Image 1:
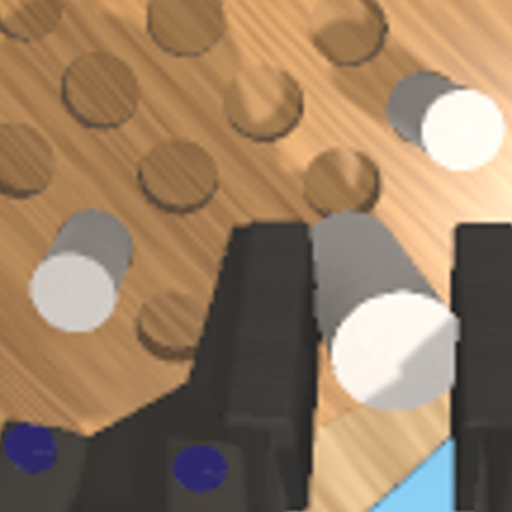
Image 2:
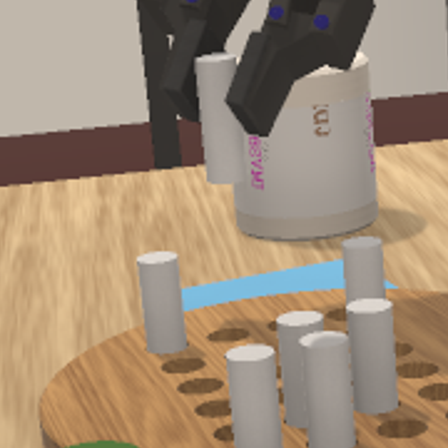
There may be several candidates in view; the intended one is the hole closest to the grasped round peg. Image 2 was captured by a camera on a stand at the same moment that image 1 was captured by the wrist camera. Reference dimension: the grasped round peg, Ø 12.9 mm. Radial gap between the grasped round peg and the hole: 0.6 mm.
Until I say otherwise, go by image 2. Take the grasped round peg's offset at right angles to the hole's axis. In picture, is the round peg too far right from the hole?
Yes
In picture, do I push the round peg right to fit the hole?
No
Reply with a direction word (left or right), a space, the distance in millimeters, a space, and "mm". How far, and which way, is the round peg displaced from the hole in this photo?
right 4.6 mm
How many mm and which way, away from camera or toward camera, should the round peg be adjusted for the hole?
2.6 mm away from the camera.
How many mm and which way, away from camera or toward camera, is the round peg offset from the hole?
2.6 mm toward the camera.
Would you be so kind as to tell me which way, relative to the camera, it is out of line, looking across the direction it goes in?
Toward the camera
